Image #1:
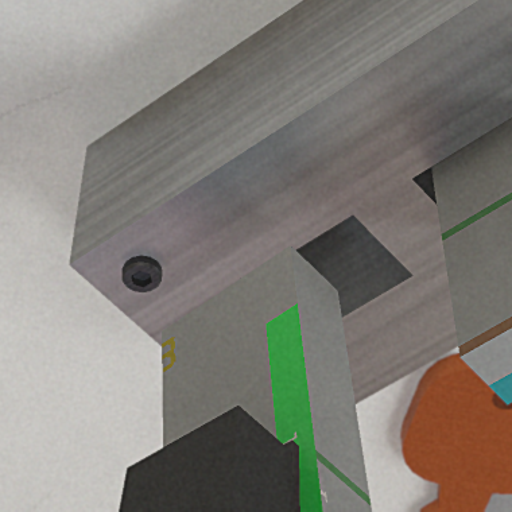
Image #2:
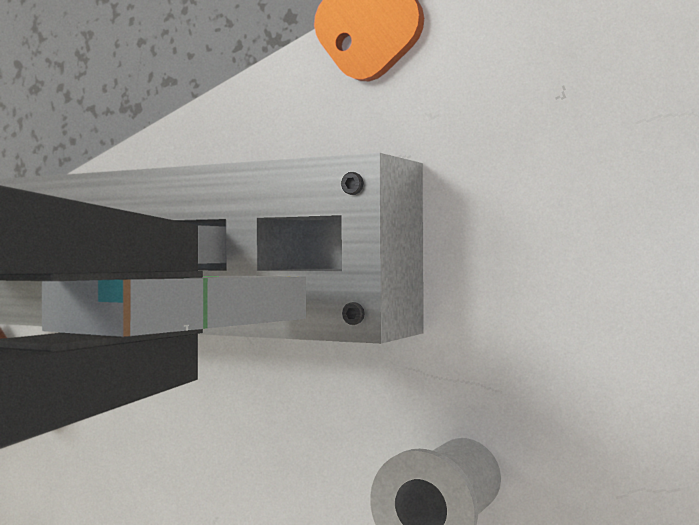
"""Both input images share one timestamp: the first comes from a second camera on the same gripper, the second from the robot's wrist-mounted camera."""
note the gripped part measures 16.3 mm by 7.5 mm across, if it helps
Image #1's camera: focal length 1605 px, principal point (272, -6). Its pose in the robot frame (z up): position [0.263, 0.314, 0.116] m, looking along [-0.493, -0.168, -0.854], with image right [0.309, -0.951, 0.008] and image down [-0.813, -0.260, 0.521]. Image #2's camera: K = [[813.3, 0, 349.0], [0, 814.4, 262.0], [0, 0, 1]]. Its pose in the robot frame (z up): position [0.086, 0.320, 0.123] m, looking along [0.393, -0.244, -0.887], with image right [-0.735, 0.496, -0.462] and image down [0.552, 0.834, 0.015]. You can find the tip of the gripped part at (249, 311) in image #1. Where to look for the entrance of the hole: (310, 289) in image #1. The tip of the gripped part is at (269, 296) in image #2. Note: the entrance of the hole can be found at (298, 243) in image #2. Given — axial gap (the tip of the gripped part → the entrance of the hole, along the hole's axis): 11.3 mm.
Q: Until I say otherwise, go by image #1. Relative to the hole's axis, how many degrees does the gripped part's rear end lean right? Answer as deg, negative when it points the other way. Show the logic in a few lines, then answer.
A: Tip at (249, 311)
10 mm back along its center line: (255, 382)
If it were straight, that would be at (248, 384)
The difference has a component of 6.4 px right
At about 10.71 px/mm, that's 6.4 / 10.71 = 0.6 mm
Its rear end leans asin(0.6 / 10) = 3° that way, so its tip points left
Final answer: +3

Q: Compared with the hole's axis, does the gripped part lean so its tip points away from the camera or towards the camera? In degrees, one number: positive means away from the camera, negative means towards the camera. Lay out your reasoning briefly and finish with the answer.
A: Tip at (249, 311)
10 mm back along its center line: (255, 382)
If it were straight, that would be at (248, 384)
The difference has a component of 1.6 px towards the camera
At about 7.79 px/mm, that's 1.6 / 7.79 = 0.2 mm
Its rear end leans asin(0.2 / 10) = 1° that way, so its tip points away from the camera
Final answer: +1

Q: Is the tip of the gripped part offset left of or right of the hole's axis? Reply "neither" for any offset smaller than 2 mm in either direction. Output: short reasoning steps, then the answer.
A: Tip at (249, 311), hole at (310, 289)
Gap along the axis ≈ 11.3 mm
Pushed straight in, it lands at (249, 236)
Its miss has a component of 59.7 px left
Scale that way ≈ 9.44 px/mm
Offset = 59.7 / 9.44 = 6.3 mm
Final answer: left

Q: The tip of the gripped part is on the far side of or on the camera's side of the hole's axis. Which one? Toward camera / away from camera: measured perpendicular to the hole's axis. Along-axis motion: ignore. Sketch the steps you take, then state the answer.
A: Image #1: tip at (249, 311), hole at (310, 289)
Image #2: tip at (269, 296), hole at (298, 243)
Let g be the gap along the axis, d the offset away from image #1's camera, and s the offset to the right in image #1
s ≈ -6.3 mm
In image #1 it looks 1.8 mm out along the axis: 0.67 g + 0.74 d + 0.02 s = 1.8
In image #2 it looks 5.3 mm out along the axis: 0.52 g - 0.51 d + 0.69 s = 5.3
Solving: g = 11.2 mm, d = -7.5 mm
Final answer: camera's side
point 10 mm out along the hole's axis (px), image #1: (313, 356)
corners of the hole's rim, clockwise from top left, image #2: (256, 217), (341, 215), (342, 271), (257, 270)
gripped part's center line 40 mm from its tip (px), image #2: (99, 305)
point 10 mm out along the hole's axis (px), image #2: (270, 243)
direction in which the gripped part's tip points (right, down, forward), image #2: [0.51, 0.00, 0.86]
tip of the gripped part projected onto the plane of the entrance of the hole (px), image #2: (300, 293)
